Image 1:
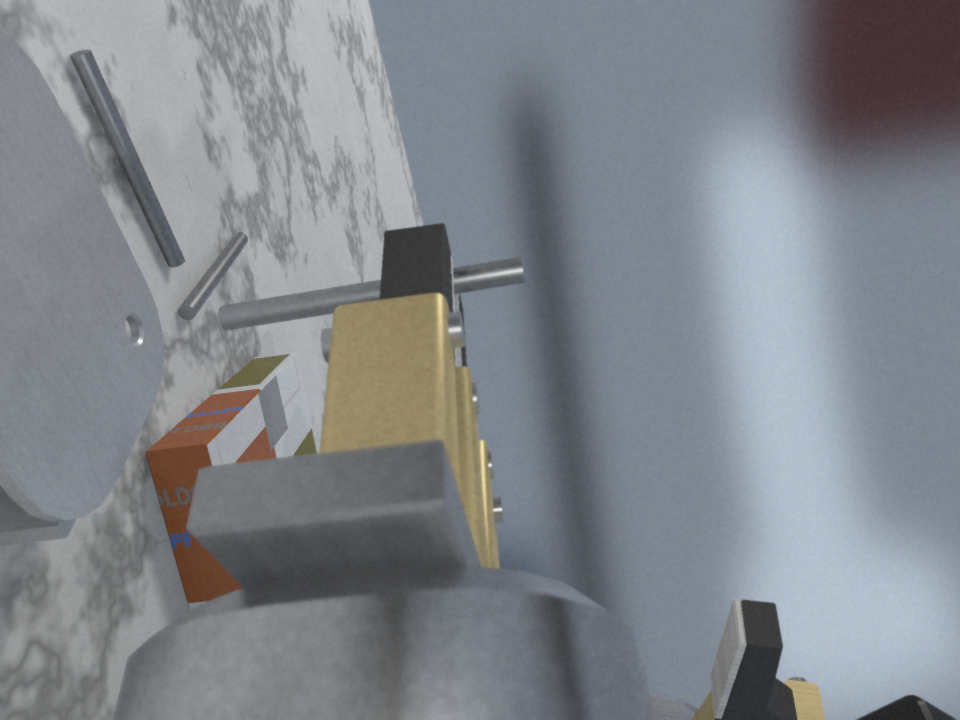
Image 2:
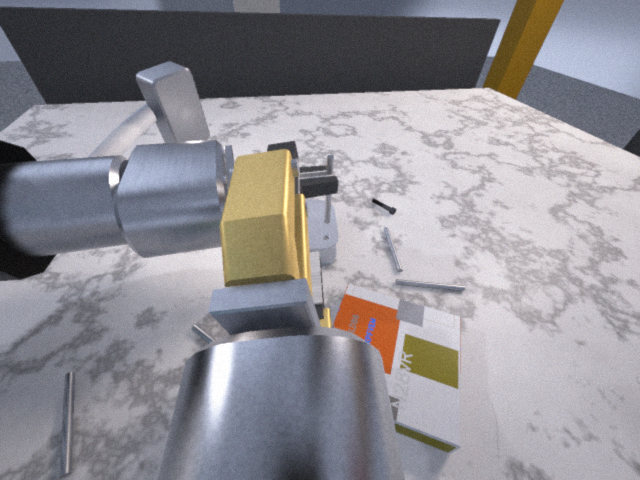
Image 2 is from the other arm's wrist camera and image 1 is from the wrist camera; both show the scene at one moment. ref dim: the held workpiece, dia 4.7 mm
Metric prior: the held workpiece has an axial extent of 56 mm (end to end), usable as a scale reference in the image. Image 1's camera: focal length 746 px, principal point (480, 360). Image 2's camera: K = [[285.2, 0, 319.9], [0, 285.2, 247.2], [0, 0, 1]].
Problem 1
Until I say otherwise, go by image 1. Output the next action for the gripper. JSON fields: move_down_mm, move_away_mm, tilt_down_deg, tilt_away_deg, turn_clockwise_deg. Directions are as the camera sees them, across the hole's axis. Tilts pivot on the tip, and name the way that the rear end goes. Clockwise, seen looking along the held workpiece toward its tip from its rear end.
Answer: {"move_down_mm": -0.1, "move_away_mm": 0.1, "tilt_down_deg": 2, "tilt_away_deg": 2, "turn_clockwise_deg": 0}
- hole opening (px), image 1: (134, 329)
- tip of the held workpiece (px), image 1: (224, 318)
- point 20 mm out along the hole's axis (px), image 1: (238, 315)
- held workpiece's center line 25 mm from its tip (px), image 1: (354, 297)
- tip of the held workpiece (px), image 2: (327, 221)
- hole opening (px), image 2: (326, 237)
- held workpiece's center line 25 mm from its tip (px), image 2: (328, 195)
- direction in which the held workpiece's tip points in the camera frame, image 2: [-0.03, 0.74, 0.67]
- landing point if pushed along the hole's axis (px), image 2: (325, 237)
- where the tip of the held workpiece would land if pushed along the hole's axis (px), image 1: (134, 329)
